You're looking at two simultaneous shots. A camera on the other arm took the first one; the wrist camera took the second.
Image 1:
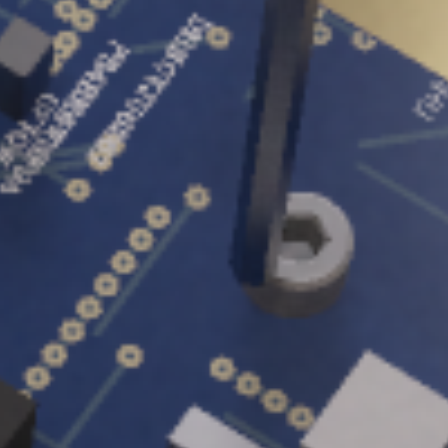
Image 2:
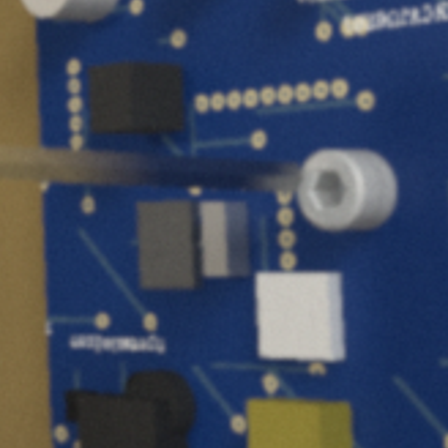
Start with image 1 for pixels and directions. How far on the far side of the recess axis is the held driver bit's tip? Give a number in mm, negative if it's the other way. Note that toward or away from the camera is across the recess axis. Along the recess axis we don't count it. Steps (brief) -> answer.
Image 1: tip at [252, 268], recess at [299, 237]
Image 2: tip at [291, 177], recess at [326, 189]
Let g be the gap along the axis, d the offset away from image 1's camera, and s the offset to the right in image 1
s ≈ -2.5 mm
In image 1 it looks -2.5 mm out along the axis: 0.45 g + 0.89 d + 0.01 s = -2.5
In image 2 it looks 3.0 mm out along the axis: 0.63 g - 0.71 d - 0.33 s = 3.0
Solving: g = 0.2 mm, d = -2.9 mm
Final answer: -2.9

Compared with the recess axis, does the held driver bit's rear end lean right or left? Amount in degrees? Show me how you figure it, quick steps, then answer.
Tip at [252, 268]
30 mm back along its center line: [287, 36]
If it were straight, that would be at [298, 43]
The difference has a component of 12.4 px left
At about 17.24 px/mm, that's 12.4 / 17.24 = 0.7 mm
Its rear end leans asin(0.7 / 30) = 1° that way, so its tip points right
Final answer: 1° left

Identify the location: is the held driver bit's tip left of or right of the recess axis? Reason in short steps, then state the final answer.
Tip at [252, 268], recess at [299, 237]
Gap along the axis ≈ 0.2 mm
Pushed straight in, it lands at [252, 269]
Its miss has a component of 39.2 px left
Scale that way ≈ 15.75 px/mm
Offset = 39.2 / 15.75 = 2.5 mm
Final answer: left

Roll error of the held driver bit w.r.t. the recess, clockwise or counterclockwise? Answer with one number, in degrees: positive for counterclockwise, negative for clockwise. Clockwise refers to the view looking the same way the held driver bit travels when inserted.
-4
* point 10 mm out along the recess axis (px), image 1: [314, 166]
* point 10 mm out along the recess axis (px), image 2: [247, 189]
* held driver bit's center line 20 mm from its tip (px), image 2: [127, 169]
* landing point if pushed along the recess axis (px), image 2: [292, 177]
